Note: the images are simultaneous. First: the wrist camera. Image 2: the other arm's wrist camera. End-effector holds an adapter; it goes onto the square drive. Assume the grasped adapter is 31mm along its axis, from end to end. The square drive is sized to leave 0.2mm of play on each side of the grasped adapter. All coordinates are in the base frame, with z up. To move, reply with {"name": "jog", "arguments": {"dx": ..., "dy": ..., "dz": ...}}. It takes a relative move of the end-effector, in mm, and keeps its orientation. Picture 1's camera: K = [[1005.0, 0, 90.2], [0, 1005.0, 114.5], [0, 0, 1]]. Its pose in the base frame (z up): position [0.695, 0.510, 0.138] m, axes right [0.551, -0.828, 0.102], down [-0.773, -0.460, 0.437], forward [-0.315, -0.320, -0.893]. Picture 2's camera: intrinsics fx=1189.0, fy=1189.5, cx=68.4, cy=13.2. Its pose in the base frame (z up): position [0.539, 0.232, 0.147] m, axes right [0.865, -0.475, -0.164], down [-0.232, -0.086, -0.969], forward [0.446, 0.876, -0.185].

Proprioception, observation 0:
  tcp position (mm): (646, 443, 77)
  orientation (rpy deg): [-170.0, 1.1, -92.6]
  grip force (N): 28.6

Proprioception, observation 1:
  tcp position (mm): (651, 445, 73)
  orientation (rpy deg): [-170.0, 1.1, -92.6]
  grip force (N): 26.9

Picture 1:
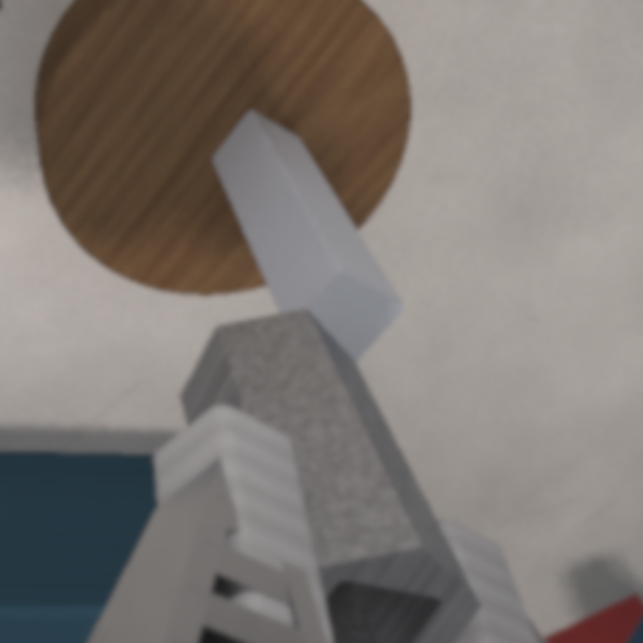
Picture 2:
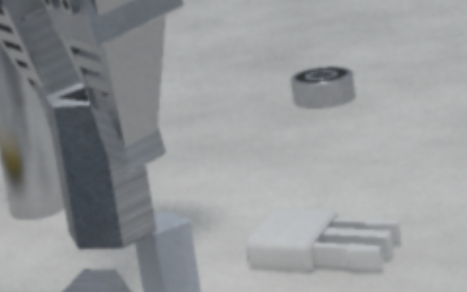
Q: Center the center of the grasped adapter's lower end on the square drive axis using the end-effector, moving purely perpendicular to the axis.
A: {"name": "jog", "arguments": {"dx": 10, "dy": -3, "dz": 0}}
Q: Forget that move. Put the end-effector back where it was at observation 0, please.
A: {"name": "jog", "arguments": {"dx": -5, "dy": -2, "dz": 4}}
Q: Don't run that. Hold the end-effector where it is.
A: {"name": "jog", "arguments": {"dx": 0, "dy": 0, "dz": 0}}
